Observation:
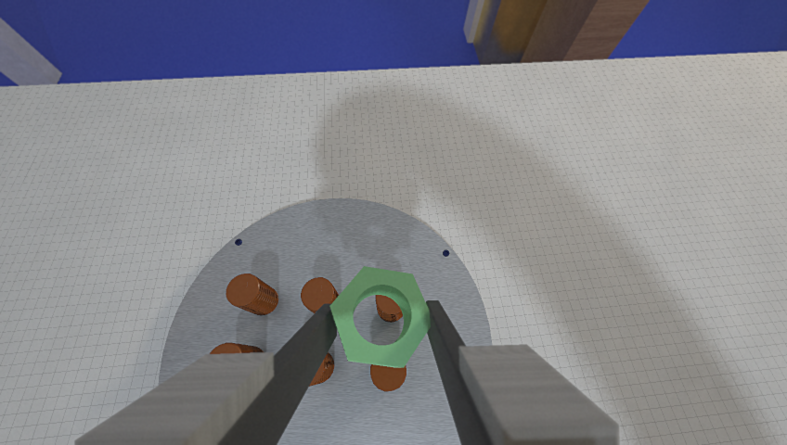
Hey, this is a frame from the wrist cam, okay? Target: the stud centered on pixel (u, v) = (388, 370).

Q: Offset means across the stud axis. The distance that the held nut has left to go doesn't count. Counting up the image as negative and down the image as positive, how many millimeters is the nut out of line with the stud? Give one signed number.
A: -23 mm

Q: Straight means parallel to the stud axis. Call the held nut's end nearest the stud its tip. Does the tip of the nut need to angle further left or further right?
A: Further right

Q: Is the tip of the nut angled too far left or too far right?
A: Too far left

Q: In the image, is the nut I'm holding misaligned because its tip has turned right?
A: No

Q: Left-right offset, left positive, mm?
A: 5 mm
